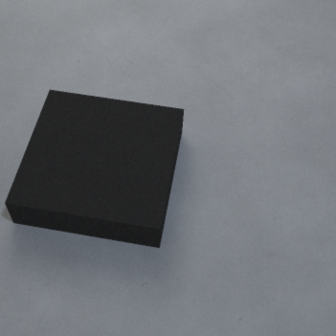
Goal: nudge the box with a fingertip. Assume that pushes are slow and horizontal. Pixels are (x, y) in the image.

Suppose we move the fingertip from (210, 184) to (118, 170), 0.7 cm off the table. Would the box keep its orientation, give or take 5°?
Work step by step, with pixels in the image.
In the image, it goes mostly left.
The center of mass is at (101, 164). Projected to the push's height, it's at (102, 169).
The push's line passes through the center of mass.
Pushing left, through the center of mass, slides it with almost no turn.
Answer: Yes.
